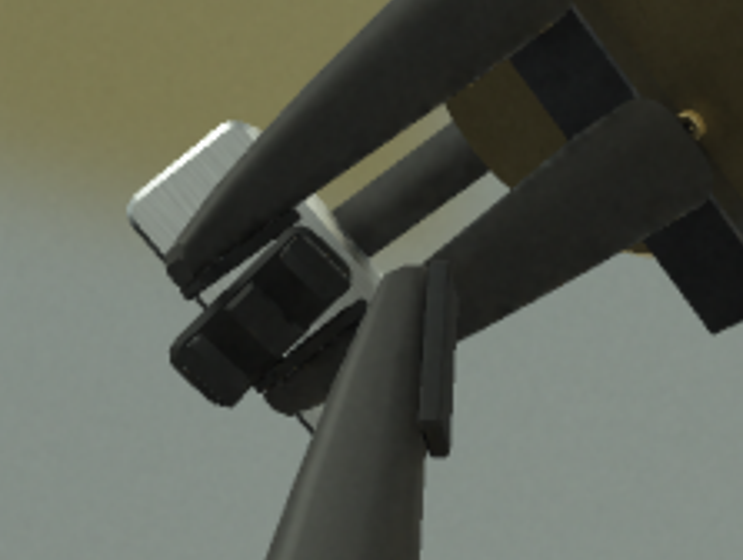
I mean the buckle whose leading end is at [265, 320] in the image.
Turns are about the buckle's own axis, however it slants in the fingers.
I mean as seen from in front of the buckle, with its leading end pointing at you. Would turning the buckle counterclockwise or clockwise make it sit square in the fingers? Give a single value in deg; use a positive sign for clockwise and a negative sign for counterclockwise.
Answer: 8.7
